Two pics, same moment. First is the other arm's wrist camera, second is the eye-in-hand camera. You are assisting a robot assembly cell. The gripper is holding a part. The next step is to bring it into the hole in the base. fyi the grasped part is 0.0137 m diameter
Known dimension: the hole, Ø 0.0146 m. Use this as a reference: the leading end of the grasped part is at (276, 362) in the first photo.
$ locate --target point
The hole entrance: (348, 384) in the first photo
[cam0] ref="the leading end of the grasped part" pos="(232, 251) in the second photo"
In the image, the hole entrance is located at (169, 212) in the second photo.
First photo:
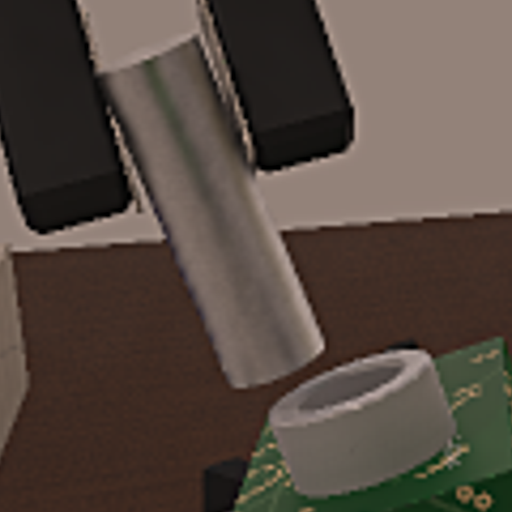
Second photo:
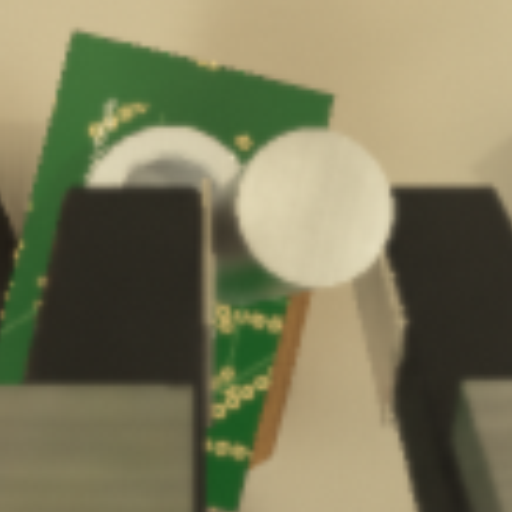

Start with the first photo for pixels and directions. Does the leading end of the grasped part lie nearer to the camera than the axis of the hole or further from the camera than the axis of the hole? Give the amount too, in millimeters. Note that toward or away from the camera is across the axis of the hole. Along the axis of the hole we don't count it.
further, 4.6 mm
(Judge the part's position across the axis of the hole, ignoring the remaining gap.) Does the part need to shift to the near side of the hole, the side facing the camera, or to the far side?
near
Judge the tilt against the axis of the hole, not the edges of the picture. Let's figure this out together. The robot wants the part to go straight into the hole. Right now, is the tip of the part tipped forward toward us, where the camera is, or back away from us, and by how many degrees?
Back away from us, 5 degrees.
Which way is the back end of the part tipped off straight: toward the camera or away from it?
The back end is tipped toward the camera.
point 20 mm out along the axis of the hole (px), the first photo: (294, 242)
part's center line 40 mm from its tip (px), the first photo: (157, 81)
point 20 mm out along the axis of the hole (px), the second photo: (183, 206)
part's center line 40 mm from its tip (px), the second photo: (306, 212)
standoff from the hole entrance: 5.3 mm
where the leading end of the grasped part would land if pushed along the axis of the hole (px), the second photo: (227, 251)
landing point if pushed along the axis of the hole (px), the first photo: (290, 398)
